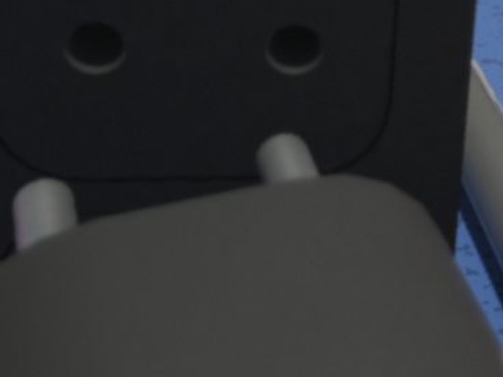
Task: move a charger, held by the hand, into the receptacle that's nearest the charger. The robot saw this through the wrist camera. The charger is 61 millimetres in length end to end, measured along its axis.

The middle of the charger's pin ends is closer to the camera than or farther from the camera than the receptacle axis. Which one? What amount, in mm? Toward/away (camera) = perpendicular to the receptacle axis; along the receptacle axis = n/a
0 mm
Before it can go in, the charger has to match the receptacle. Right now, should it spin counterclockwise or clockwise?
clockwise
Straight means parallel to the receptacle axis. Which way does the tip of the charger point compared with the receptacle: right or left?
Left
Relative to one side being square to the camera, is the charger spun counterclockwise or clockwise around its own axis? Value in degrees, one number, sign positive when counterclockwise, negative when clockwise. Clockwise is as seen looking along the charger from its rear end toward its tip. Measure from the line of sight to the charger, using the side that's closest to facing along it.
-9
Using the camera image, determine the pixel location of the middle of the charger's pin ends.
(166, 175)
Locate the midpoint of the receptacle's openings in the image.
(196, 47)
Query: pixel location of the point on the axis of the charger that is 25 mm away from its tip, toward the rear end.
(218, 369)
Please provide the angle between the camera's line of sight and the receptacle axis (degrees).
28°
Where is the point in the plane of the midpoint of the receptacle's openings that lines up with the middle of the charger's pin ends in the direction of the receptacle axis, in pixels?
(196, 46)
